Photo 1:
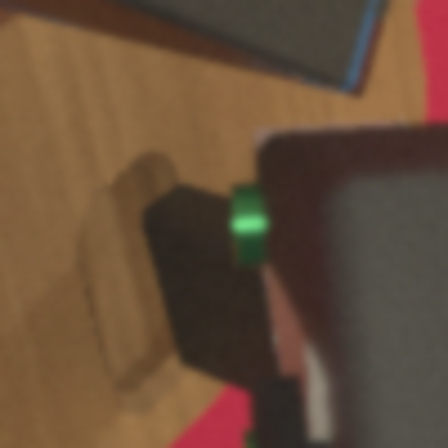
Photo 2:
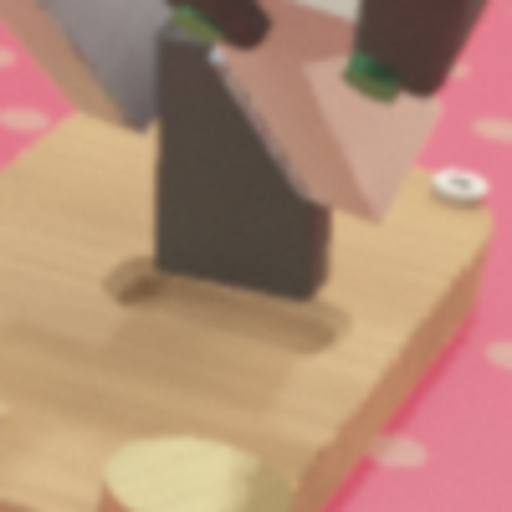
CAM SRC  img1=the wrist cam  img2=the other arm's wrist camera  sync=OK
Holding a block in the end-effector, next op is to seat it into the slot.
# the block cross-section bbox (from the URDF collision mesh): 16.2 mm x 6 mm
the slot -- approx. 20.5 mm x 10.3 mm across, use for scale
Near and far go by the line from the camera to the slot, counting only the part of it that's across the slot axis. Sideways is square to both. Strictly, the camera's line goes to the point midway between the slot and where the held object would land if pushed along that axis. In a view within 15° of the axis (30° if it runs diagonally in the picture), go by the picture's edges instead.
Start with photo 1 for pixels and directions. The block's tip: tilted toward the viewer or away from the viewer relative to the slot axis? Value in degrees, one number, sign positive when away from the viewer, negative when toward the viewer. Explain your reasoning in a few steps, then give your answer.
If it were straight, the block would be seen about 54° from end-on
It's seen about 45° from end-on
Its back end leans 54 - 45 = 9° toward the viewer, so its tip points away from the viewer
=> +9

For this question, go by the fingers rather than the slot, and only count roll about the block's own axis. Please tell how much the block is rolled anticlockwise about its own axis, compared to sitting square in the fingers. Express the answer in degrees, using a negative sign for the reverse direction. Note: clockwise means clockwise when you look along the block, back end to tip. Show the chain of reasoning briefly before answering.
Across its tip, its midline runs from (157, 292) to (206, 256)
Square in the fingers, that would run from (156, 286) to (207, 262)
So it's rolled about 11° anticlockwise
=> +11

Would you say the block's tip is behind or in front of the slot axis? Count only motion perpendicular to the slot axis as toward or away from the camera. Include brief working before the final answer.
Photo 1: tip at (182, 274), slot at (145, 284)
Photo 2: tip at (240, 275), slot at (227, 303)
Let g be the gap along the axis, d the offset away from photo 1's camera, and s the offset downward in photo 1
s ≈ -1.8 mm
In photo 1 it looks 2.7 mm out along the axis: 0.8 g + 0.6 d = 2.7
In photo 2 it looks 0.8 mm across the axis (right is positive): 0.89 d + 0.46 s = 0.8
Solving: g = 2.0 mm, d = 1.8 mm
=> Behind

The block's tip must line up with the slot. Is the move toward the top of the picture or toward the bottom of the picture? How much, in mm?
Down, 1.8 mm
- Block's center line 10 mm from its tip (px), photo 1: (263, 304)
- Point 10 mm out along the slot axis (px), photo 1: (236, 316)
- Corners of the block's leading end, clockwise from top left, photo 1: (134, 211), (184, 176), (227, 334), (179, 371)
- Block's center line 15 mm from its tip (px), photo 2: (245, 133)
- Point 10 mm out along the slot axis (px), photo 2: (244, 207)
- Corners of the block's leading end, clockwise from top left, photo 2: (174, 244), (333, 277), (310, 306), (149, 272)
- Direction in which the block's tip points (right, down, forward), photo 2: [0.06, 0.84, 0.54]
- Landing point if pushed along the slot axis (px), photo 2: (237, 294)
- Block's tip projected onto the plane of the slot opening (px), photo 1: (164, 268)
